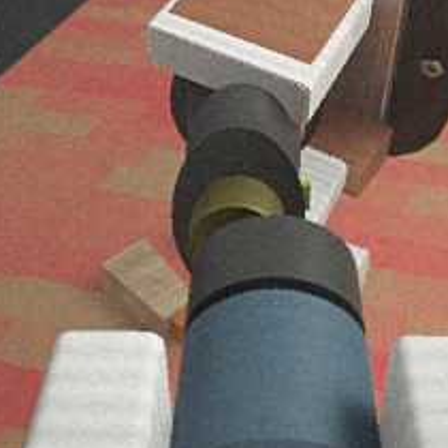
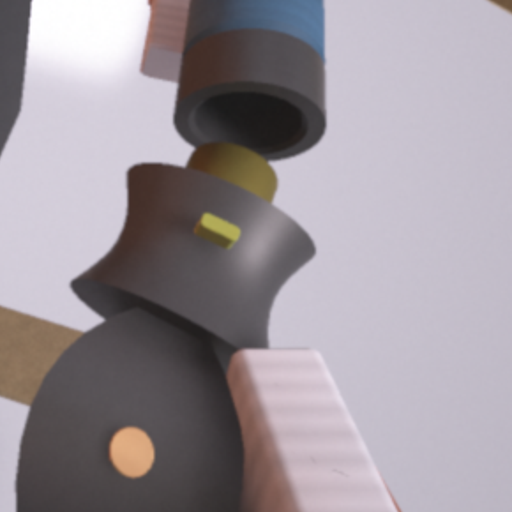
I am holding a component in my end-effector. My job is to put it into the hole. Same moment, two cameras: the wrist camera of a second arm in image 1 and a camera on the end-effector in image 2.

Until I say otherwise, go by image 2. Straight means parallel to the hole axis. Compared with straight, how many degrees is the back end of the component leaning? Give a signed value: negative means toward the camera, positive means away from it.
-4°
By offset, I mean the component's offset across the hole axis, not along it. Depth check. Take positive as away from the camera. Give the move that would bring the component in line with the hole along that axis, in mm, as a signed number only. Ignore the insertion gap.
-4
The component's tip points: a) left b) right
b
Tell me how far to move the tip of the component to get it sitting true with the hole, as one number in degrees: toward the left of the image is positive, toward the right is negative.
14°
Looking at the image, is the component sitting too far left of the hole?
Yes
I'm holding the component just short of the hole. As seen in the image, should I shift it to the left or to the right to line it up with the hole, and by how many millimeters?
To the right, 1 mm
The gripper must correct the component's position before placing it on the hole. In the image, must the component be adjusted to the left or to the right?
To the right
